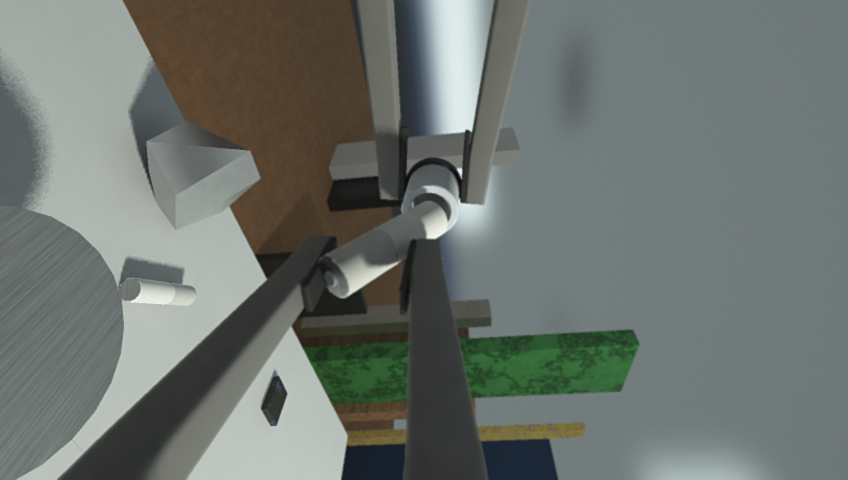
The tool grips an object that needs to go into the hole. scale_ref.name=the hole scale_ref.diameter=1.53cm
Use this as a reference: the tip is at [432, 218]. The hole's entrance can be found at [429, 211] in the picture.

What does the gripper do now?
Tilt the object's back end 34° to the right and 5° nearer to the camera, pivoting on its tip. Move the object 1.6 mm to the left and 0.7 mm nearer to the camera. Then slide it straight in.
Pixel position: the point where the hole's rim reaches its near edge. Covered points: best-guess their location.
[432, 193]
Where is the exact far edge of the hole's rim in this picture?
[427, 228]
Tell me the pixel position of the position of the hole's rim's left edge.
[410, 208]
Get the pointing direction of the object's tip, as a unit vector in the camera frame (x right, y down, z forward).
[0.62, -0.40, 0.68]
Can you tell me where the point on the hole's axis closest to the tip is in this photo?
[429, 215]
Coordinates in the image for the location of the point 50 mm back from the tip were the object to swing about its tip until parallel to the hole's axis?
[422, 299]
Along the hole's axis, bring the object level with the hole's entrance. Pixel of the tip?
[433, 213]
